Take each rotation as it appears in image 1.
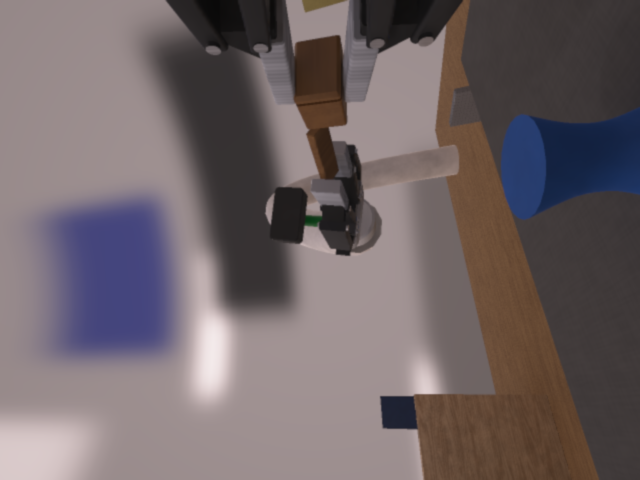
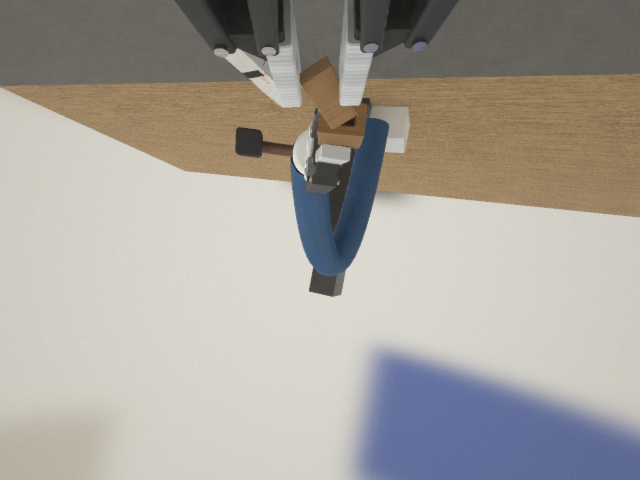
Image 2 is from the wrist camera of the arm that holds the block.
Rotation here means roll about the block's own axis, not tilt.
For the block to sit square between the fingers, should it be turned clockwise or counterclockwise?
Counterclockwise
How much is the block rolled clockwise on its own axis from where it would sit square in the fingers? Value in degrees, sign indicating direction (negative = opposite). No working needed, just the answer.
21
